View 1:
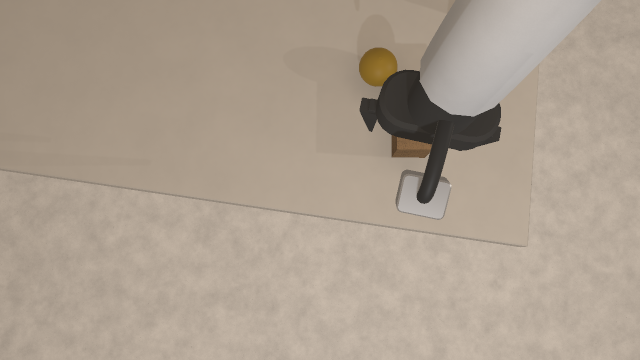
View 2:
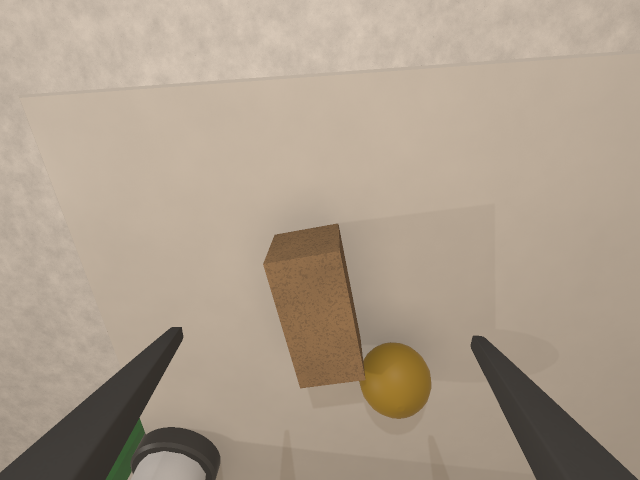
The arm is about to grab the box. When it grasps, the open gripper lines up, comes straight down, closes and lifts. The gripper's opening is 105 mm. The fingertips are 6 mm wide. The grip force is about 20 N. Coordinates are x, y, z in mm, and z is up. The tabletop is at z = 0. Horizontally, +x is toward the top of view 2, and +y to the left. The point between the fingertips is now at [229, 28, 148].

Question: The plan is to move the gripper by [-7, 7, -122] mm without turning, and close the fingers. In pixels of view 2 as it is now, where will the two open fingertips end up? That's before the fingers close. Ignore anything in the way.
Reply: [243, 228] and [393, 232]

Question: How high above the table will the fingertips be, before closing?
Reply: 26 mm

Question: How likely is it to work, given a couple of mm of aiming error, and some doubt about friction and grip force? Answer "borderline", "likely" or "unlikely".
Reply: unlikely
